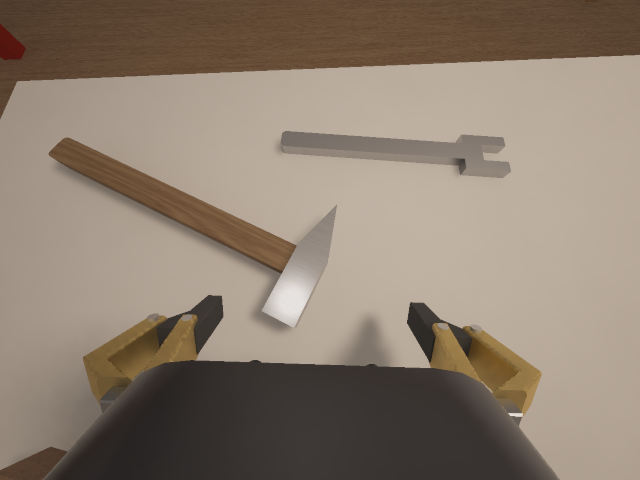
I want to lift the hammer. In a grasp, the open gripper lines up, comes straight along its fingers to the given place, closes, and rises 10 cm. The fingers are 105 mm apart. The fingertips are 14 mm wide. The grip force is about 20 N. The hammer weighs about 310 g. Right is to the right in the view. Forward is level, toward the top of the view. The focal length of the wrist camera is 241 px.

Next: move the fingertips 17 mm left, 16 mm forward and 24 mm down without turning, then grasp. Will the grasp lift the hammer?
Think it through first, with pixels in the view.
Open fingertips: [213, 284] and [368, 289]
Their height above the table: 10 mm
Way in: clear.
The fingers overlap it by 20 mm from their tips.
Width at the pads: 33 mm
Once gripped, the pads press on it head-on.
Weight: about 310 g
Center of mass: [284, 261]
The pads can hold that.
Answer: Yes

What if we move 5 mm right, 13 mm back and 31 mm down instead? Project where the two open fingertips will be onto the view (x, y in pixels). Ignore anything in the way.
[244, 329] and [400, 334]

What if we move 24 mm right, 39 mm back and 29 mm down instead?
[270, 373] and [437, 379]
